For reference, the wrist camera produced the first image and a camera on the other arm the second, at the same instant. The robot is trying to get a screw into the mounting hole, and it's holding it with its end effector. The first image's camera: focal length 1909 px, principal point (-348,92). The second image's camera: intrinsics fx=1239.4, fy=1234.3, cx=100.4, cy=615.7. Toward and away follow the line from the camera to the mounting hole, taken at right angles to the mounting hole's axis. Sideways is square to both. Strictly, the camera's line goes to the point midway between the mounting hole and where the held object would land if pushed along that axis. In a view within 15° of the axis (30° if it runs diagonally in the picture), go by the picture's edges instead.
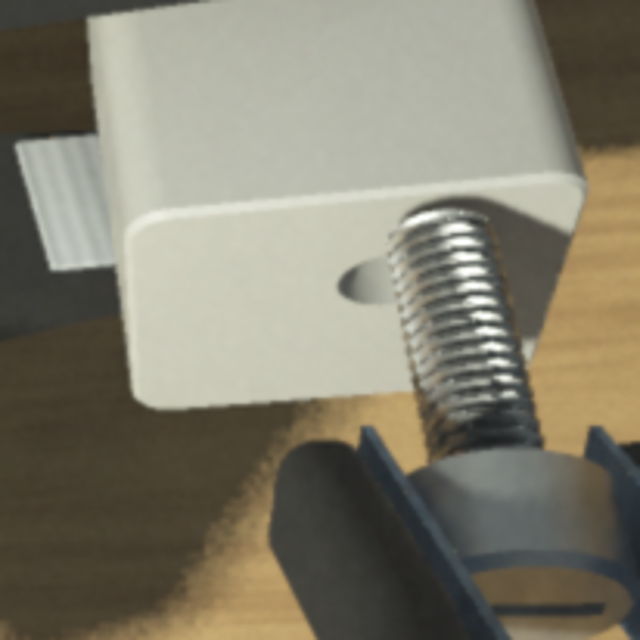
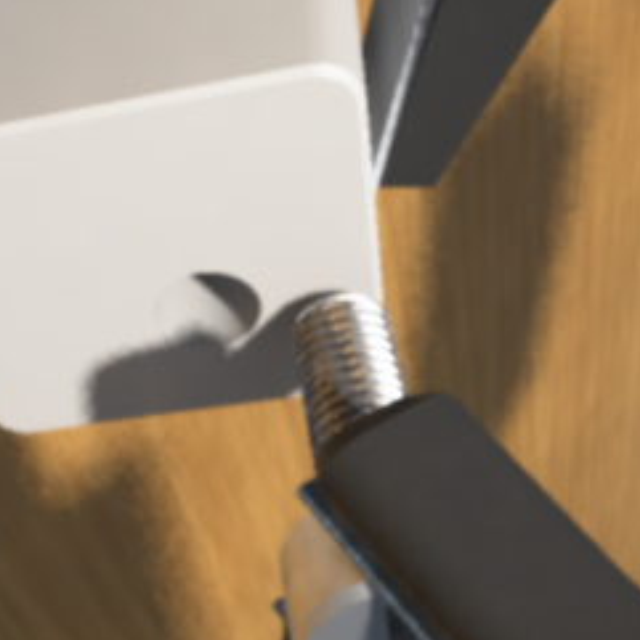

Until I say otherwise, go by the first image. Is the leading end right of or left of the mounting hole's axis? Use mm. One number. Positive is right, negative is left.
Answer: 4.0
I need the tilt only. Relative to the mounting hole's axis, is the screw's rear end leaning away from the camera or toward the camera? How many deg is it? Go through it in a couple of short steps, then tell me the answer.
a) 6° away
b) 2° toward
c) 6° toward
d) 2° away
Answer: Leading end at (439,236)
30 mm back along its center line: (519,609)
If it were straight, that would be at (533,624)
The difference has a component of 13.7 px toward the camera
At about 4.72 px/mm, that's 13.7 / 4.72 = 2.9 mm
Its rear end leans asin(2.9 / 30) = 6° that way, so its leading end points away from the camera
Final answer: c
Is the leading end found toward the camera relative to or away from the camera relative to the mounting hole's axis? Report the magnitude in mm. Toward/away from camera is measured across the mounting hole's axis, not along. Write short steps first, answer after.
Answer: The first image: leading end at (439,236), mounting hole at (394,279)
The second image: leading end at (339,327), mounting hole at (207,311)
Let g be the gap along the axis, d the offset away from the first image's camera, and s the offset to the right in the first image
s ≈ 4.0 mm
In the first image it looks -2.7 mm out along the axis: 0.89 g + 0.45 d - 0.01 s = -2.7
In the second image it looks 10.7 mm across the axis (right is positive): -0.94 d + 0.35 s = 10.7
Solving: g = 2.0 mm, d = -9.9 mm
Final answer: toward, 9.9 mm
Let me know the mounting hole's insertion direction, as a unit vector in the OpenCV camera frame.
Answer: [0.02, -0.83, 0.56]
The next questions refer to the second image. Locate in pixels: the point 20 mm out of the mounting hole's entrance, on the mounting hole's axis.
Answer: (209,512)
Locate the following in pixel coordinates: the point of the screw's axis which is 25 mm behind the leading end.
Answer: (391,581)
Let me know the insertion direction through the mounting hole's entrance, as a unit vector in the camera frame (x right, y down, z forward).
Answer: [0.03, -0.88, 0.48]
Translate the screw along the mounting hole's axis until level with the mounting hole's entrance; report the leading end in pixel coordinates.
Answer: (338,308)
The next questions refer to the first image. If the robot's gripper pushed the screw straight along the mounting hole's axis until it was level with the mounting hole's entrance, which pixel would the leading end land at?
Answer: (434,213)
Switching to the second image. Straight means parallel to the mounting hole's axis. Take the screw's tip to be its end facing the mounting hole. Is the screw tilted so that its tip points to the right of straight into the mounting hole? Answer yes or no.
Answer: no
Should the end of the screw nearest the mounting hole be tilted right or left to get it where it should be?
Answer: right
